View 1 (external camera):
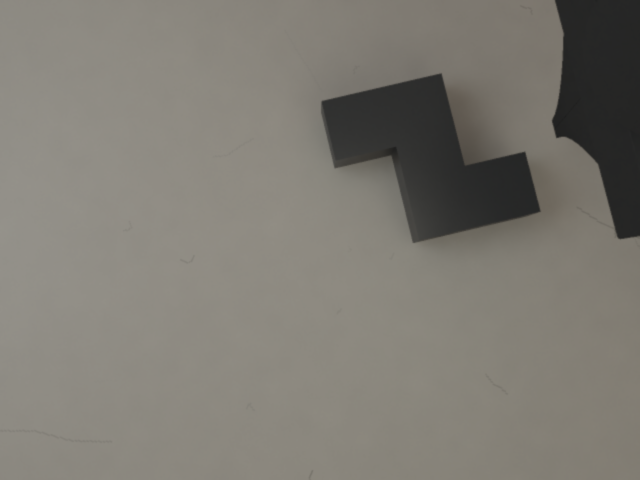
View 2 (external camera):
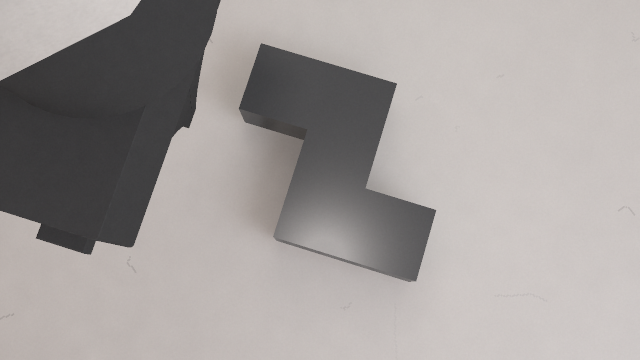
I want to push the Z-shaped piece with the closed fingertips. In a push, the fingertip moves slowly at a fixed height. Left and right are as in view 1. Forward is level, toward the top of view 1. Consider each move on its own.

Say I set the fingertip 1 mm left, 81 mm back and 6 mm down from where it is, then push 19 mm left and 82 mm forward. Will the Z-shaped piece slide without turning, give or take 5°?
No.

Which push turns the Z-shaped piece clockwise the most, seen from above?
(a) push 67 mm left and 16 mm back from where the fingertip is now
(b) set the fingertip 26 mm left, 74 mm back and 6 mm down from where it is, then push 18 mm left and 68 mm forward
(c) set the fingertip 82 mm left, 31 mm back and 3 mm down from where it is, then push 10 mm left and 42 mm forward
(c)

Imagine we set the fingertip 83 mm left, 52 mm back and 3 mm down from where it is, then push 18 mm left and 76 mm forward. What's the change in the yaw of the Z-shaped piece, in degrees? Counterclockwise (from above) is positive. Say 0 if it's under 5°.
-40

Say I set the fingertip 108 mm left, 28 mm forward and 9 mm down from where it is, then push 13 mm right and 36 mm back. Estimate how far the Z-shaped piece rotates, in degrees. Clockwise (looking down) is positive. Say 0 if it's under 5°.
-18

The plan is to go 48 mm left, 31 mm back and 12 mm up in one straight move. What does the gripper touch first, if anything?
The Z-shaped piece

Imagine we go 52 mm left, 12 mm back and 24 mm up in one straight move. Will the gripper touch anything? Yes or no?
No

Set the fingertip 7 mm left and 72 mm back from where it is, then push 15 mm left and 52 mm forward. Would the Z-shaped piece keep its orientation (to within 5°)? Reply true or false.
false

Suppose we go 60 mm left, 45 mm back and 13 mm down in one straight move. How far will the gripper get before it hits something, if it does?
About 18 mm

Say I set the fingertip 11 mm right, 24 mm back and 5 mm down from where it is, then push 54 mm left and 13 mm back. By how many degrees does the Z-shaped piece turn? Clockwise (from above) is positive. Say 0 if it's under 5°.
19

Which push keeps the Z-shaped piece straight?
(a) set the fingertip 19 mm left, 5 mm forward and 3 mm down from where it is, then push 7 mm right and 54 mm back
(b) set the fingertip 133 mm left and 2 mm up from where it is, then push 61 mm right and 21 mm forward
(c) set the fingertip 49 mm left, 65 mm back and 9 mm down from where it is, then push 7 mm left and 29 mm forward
(c)
